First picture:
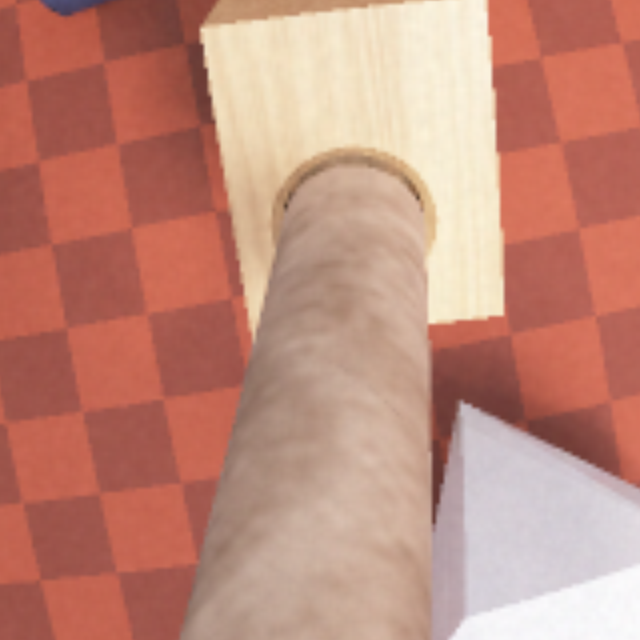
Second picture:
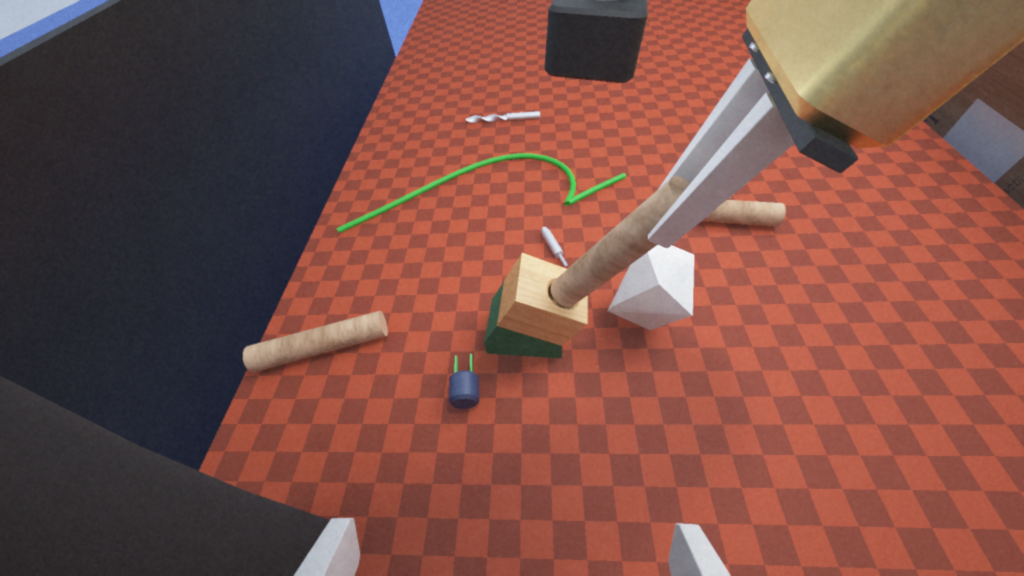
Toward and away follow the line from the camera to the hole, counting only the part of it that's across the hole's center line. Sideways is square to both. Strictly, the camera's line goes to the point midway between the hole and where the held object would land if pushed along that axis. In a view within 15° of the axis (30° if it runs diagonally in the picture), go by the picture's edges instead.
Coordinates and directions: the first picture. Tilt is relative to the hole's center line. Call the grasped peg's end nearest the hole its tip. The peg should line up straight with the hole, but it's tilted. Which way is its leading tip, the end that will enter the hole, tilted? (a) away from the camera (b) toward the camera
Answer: b

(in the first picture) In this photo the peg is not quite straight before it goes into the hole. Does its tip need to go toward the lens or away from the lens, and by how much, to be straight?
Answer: Away from the lens, 5°

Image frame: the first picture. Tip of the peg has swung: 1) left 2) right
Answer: 2
